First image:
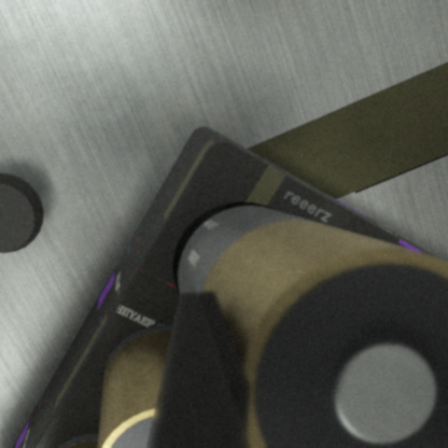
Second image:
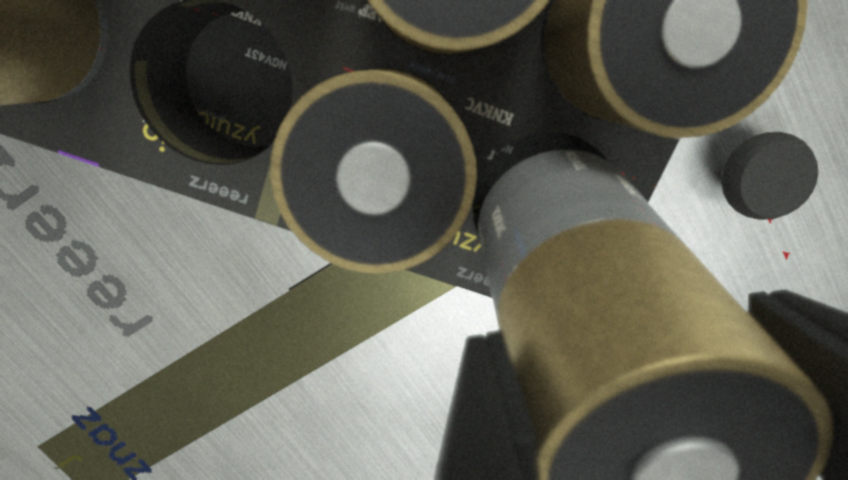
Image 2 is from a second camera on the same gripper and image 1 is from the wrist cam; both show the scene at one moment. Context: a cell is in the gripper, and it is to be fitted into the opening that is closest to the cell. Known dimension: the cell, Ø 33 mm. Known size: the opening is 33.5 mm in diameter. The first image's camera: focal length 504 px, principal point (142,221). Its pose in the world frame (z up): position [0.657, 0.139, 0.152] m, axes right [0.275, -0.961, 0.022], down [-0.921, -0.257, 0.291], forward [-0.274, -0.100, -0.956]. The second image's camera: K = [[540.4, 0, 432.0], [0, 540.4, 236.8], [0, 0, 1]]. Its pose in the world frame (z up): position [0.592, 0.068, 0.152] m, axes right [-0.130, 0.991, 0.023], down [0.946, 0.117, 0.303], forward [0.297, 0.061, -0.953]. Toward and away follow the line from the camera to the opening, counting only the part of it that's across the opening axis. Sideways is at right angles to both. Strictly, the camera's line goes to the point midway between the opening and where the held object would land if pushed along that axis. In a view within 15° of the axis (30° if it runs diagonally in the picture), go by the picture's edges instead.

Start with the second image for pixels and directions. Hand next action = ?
Swing the cell's rear end 11° up in the image, pivoting on its tip. Shift the cell 1.3 mm up in the image. Then slide it straight in.
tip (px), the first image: (247,275)
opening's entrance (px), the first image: (238,265)
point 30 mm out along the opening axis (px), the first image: (269,322)
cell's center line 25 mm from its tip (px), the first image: (281,304)
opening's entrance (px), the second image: (546,206)
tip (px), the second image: (556,224)
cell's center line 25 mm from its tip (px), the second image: (589,290)
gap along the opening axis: 9.5 mm
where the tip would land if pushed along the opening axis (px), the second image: (545,212)
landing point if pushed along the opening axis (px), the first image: (239,260)

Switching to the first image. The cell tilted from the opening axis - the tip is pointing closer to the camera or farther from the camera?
farther

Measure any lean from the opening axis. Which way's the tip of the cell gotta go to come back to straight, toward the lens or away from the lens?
Toward
